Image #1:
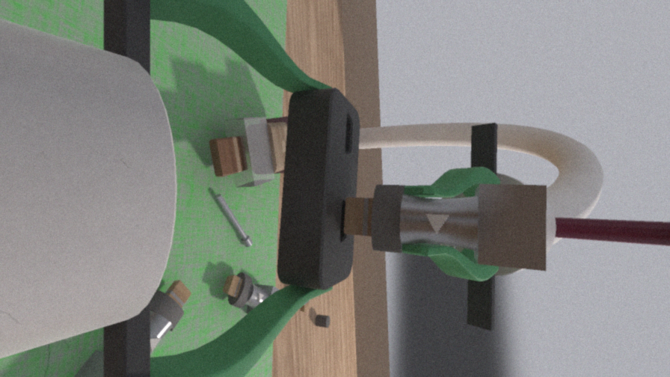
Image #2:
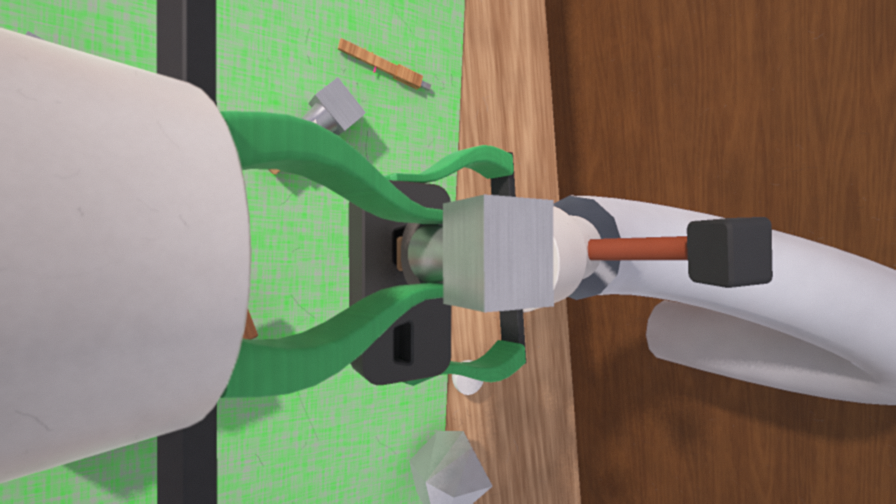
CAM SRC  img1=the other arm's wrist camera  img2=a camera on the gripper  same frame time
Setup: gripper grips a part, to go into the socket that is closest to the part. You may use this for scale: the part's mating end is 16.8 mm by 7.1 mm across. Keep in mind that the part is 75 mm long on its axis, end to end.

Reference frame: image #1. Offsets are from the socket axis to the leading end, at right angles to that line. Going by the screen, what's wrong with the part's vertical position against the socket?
It's high

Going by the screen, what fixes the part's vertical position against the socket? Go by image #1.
Bring it lower
